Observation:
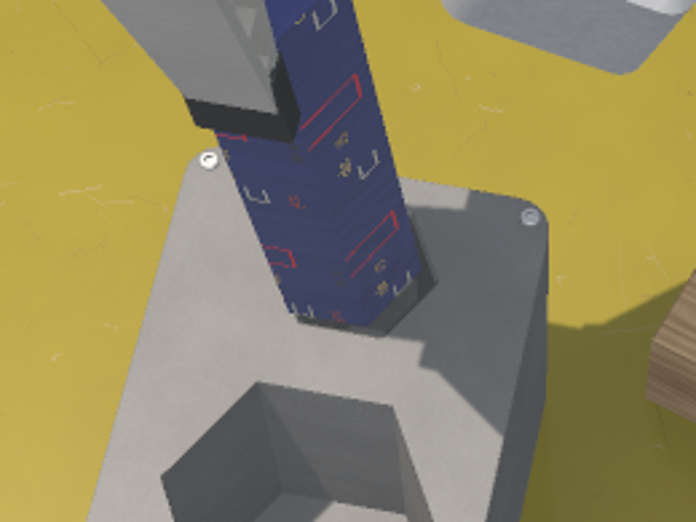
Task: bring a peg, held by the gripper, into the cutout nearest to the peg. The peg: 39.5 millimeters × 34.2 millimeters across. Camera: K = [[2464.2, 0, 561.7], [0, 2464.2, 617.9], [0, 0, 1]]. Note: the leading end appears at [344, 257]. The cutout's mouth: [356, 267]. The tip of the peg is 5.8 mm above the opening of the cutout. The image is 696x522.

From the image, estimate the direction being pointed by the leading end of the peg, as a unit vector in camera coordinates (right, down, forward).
[0.04, 0.24, 0.97]
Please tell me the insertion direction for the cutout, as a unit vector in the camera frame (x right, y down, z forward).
[-0.01, 0.35, 0.94]
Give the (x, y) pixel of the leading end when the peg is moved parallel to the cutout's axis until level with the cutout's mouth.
[346, 269]
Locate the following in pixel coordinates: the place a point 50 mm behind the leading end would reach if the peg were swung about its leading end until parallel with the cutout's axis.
[329, 150]
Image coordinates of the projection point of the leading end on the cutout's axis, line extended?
[354, 255]
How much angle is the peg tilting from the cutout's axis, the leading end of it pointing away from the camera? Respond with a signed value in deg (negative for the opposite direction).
+6
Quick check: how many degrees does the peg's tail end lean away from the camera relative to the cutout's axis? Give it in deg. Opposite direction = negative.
-6
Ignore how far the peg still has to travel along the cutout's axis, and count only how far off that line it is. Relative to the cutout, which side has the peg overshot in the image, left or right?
Left
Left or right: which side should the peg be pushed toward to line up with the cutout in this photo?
right
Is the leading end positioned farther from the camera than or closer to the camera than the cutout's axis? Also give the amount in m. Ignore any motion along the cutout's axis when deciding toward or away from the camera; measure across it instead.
0.000 m
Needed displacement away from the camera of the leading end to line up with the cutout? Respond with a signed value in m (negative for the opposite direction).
0.000
